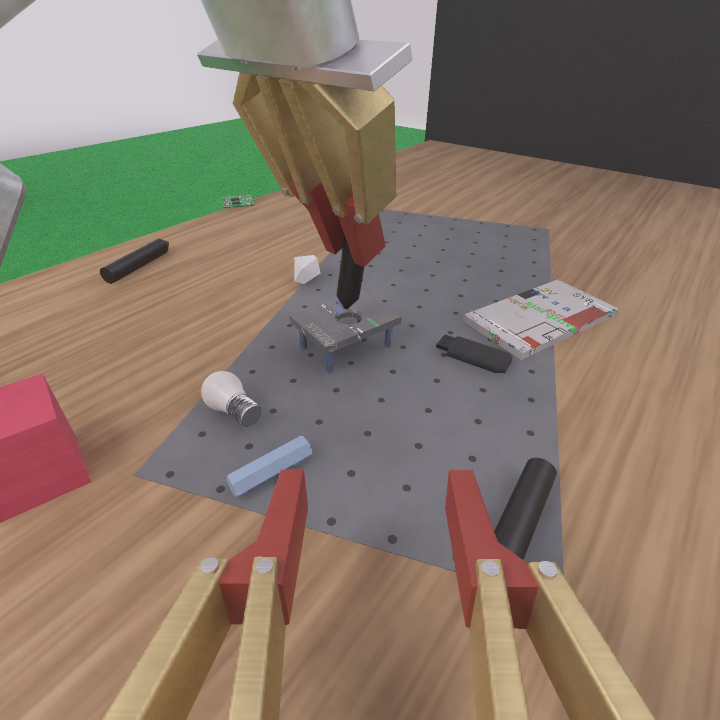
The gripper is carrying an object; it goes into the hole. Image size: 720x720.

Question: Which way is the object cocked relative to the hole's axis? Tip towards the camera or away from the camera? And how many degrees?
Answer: Towards, 1°
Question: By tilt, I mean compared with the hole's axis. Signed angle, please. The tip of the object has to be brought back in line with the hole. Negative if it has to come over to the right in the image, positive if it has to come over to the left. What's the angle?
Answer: -8°
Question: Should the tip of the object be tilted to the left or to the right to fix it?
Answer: The tip should be tilted to the right.
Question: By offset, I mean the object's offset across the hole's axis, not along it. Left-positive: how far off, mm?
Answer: 2.0 mm
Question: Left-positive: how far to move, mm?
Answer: -2.0 mm
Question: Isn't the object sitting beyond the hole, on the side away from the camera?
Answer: No
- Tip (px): [346, 308]
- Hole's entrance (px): [349, 316]
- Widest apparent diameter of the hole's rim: 24 px
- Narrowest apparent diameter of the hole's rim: 13 px
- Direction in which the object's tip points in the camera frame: [-0.14, 0.80, 0.59]
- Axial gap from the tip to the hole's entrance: 8.8 mm
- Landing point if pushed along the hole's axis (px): [346, 319]
